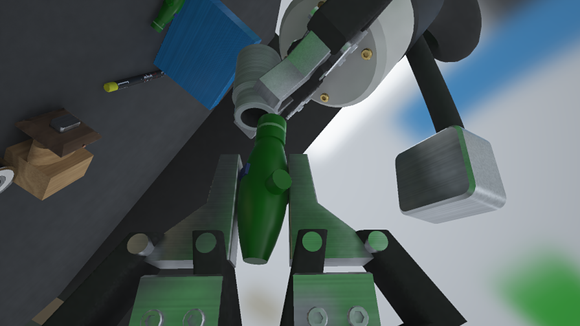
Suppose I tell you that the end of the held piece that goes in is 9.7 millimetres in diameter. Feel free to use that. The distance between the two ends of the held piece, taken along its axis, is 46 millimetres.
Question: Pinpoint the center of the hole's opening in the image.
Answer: (255, 118)

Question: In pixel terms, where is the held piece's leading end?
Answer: (272, 123)

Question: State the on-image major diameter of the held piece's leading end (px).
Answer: 27 px

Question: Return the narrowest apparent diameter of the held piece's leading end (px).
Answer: 19 px

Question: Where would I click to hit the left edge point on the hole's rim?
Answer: (241, 117)

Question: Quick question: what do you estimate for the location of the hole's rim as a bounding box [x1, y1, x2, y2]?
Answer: [240, 108, 270, 127]

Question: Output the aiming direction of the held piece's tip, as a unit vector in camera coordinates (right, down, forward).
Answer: [0.05, -0.82, 0.58]

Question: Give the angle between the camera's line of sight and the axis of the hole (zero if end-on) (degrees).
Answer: 50°

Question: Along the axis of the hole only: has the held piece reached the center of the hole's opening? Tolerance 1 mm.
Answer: no

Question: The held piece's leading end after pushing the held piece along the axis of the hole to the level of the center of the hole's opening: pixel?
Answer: (272, 109)

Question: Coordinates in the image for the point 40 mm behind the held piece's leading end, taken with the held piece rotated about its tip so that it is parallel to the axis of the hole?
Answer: (269, 240)

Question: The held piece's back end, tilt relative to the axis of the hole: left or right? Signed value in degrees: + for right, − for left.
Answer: -4

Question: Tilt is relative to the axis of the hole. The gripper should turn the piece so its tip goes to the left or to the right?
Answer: So the tip goes to the left.

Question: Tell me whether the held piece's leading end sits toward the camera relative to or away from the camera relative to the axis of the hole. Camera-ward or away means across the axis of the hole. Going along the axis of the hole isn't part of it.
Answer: toward

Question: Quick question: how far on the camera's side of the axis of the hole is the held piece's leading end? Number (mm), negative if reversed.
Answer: 5.4

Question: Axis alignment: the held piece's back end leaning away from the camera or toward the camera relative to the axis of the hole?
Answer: toward
